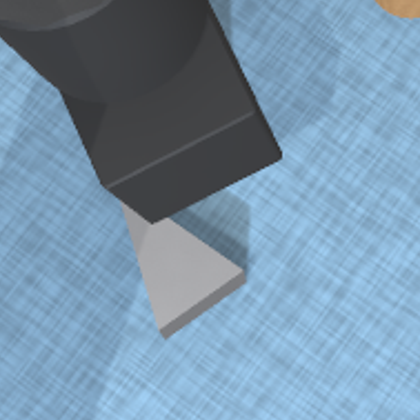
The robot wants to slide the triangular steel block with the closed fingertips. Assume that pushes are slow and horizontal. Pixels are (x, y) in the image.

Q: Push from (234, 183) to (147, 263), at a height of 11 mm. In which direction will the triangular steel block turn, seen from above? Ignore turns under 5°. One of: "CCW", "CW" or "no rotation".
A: CCW
